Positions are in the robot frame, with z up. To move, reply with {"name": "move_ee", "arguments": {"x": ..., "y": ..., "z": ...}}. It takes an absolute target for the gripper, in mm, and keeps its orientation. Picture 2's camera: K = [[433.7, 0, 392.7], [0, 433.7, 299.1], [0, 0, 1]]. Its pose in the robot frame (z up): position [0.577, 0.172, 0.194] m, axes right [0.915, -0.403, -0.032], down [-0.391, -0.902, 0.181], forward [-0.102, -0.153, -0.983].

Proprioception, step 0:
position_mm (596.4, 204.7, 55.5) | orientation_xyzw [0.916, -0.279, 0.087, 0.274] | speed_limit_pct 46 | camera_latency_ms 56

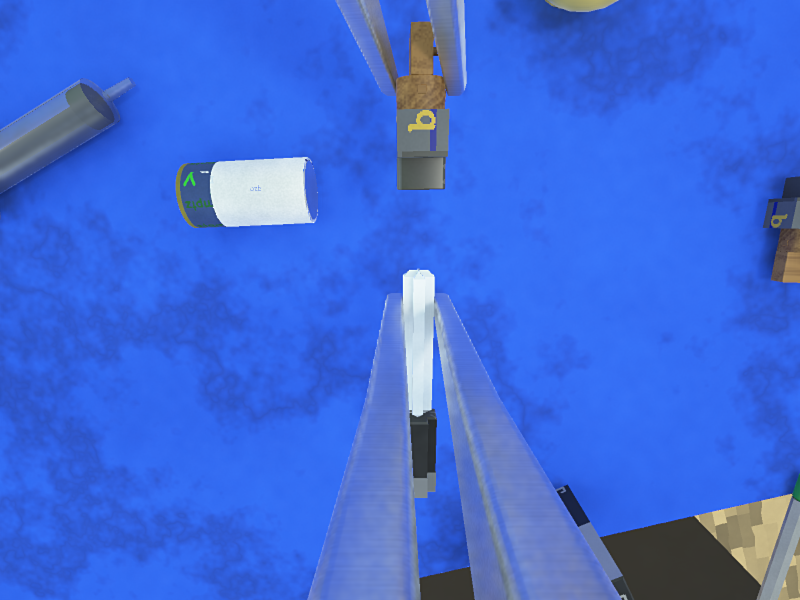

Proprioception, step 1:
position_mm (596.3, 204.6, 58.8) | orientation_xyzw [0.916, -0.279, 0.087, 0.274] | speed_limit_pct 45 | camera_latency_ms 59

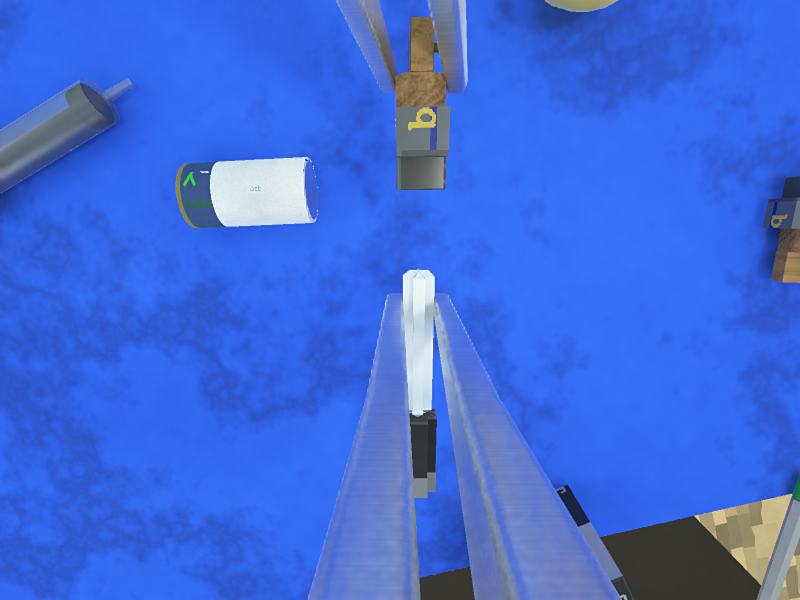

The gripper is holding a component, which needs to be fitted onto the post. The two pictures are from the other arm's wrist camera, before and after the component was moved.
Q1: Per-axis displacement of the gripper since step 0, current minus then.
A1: (-0.1, -0.1, 3.3)
